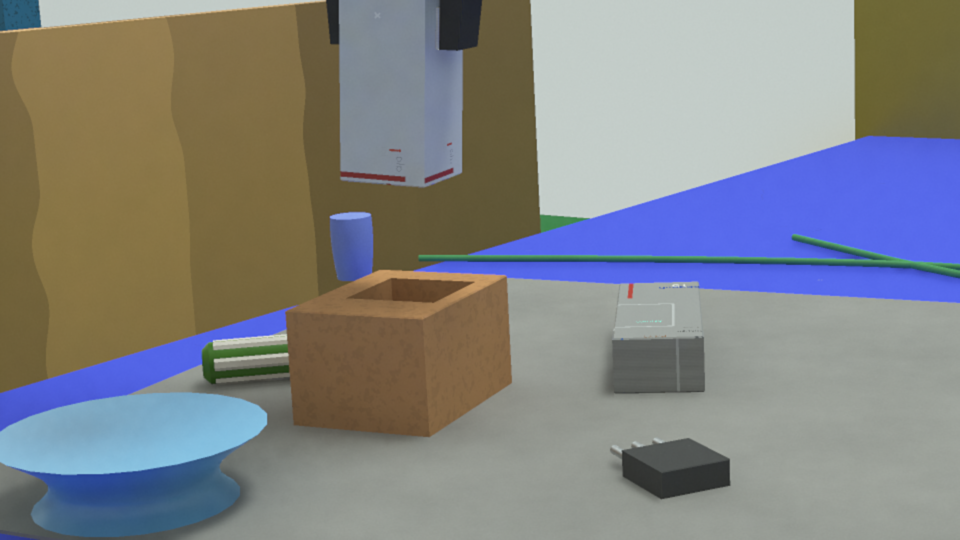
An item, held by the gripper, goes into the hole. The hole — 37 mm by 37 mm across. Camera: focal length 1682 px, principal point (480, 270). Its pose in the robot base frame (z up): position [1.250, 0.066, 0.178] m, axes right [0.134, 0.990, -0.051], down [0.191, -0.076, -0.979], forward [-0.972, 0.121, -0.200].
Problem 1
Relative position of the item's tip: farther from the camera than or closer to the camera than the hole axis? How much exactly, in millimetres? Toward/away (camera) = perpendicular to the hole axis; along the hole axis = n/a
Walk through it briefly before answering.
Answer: Tip at (402, 177), hole at (411, 289)
Gap along the axis ≈ 43.5 mm
Pushed straight in, it lands at (408, 290)
Its miss has a component of 0.0 px farther from the camera
Scale that way ≈ 0.55 px/mm
Offset = 0.0 / 0.55 = 0.0 mm
=> 0.0 mm
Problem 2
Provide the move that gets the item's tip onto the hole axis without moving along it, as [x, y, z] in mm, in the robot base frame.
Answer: [0.2, 1.1, 0.0]
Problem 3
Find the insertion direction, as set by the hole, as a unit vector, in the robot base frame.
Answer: [0.00, 0.00, -1.00]
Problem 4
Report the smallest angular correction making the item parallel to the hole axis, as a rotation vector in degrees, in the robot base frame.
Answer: [3, -2, 0]
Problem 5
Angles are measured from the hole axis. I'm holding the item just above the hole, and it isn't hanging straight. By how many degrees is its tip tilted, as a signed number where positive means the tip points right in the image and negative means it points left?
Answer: -3°
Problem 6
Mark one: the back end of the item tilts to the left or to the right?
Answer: right
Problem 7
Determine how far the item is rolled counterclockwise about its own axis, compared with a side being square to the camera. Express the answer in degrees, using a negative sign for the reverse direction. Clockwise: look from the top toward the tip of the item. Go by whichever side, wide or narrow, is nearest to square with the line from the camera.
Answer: -25
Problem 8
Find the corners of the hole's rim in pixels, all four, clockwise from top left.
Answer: (345, 298), (391, 277), (475, 281), (433, 302)
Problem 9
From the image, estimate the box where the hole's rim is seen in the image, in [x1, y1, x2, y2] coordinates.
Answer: [345, 277, 475, 302]
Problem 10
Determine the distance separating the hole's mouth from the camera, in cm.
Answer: 64.2 cm
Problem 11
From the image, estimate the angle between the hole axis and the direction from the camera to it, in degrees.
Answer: 78
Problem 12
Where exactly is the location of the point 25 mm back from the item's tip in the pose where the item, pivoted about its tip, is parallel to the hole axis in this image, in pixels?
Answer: (398, 110)
